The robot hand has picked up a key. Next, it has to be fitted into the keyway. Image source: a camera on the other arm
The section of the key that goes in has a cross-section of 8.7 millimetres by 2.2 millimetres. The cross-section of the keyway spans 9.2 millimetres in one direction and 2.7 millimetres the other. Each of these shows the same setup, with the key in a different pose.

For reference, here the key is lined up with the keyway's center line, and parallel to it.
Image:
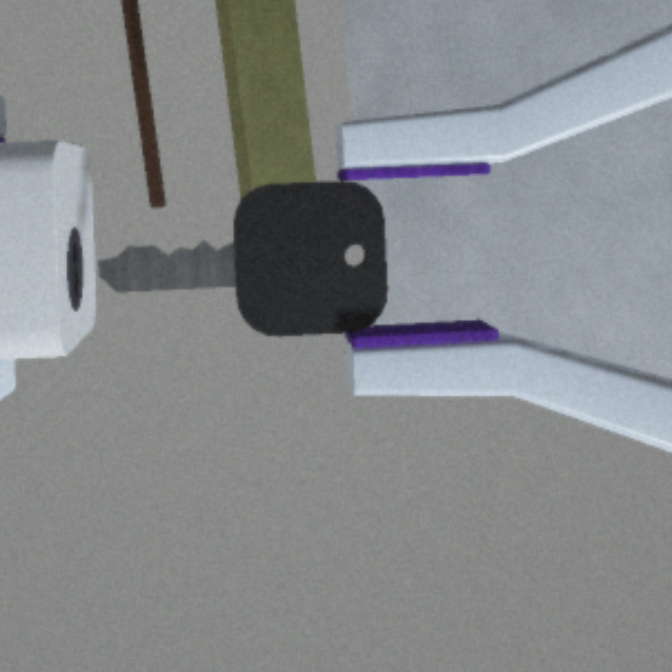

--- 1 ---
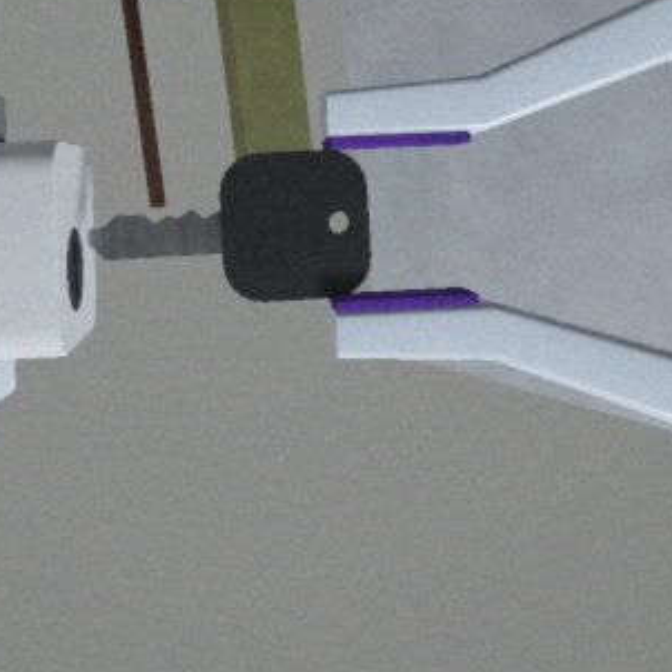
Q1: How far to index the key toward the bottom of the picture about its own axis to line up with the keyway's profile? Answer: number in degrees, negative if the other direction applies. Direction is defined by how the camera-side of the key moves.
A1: 0
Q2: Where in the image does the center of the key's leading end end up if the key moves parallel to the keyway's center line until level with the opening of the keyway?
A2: [77, 237]
